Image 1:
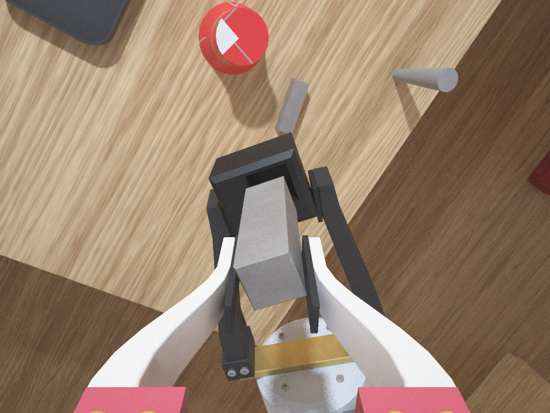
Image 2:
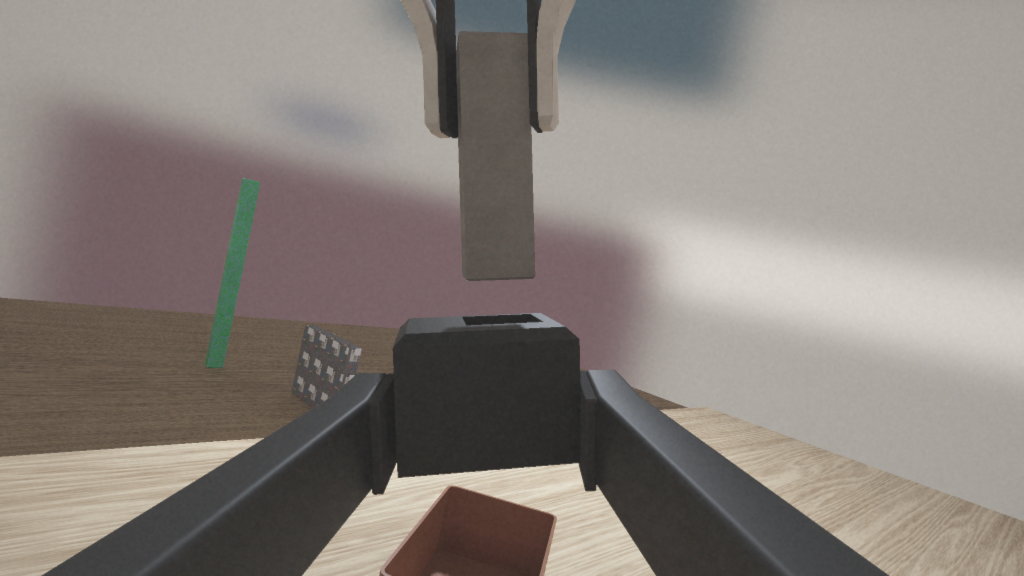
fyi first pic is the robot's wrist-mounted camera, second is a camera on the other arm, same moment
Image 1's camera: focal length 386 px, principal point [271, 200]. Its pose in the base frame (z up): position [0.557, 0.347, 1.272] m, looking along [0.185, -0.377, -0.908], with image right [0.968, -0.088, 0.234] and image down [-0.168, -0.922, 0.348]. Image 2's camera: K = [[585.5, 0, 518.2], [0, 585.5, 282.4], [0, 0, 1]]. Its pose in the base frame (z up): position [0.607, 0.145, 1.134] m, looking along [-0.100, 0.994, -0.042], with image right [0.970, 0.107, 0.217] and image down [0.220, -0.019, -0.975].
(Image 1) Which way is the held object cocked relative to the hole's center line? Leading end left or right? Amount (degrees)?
0°

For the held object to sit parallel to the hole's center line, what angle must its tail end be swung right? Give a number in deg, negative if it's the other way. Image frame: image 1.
0

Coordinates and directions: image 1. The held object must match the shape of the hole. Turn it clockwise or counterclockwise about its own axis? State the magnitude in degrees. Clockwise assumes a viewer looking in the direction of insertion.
0°

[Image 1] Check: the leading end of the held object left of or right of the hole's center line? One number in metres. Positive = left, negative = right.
0.000

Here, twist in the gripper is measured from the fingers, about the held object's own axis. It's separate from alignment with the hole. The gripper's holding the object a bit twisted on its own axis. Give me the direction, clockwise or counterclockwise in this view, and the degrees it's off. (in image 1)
Counterclockwise, 20°

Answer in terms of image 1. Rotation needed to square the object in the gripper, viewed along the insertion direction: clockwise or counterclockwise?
Clockwise

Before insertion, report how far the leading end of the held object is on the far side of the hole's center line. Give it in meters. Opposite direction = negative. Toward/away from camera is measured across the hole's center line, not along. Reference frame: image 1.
0.001
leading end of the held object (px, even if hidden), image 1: [271, 199]
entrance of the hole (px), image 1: [272, 188]
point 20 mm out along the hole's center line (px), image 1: [272, 208]
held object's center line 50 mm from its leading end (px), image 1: [270, 269]
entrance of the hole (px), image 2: [500, 319]
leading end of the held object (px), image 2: [497, 278]
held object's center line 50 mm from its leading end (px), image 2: [491, 71]
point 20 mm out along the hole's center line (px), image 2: [498, 238]
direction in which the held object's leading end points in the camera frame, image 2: [0.03, 1.00, 0.05]
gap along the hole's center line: 0.010 m
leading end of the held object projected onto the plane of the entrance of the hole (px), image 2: [498, 319]
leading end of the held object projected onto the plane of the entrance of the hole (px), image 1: [271, 189]
